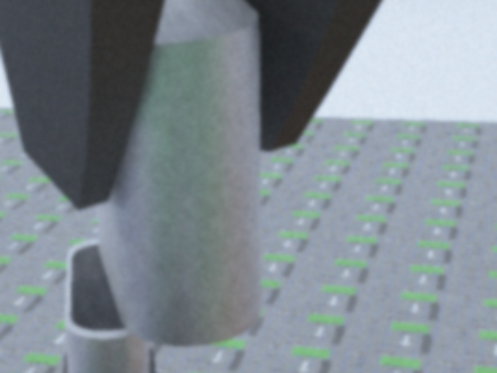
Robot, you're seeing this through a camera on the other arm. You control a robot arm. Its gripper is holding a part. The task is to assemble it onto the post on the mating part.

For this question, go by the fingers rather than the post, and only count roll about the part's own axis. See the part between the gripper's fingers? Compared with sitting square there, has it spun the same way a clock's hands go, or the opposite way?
It has spun the same way as a clock's hands, by 22.3°.
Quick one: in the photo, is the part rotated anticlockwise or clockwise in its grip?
It's rotated clockwise in its grip.
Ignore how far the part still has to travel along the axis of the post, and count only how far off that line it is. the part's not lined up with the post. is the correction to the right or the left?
to the left
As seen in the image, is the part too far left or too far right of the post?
Too far right
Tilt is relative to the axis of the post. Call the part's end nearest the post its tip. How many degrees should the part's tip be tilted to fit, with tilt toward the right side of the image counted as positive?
-2.0°
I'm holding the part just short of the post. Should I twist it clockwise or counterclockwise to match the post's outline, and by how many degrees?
Clockwise, 7.3 degrees.
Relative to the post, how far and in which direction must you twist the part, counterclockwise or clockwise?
Twist it 7.3° clockwise.
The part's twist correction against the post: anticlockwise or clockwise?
The twist correction is clockwise.
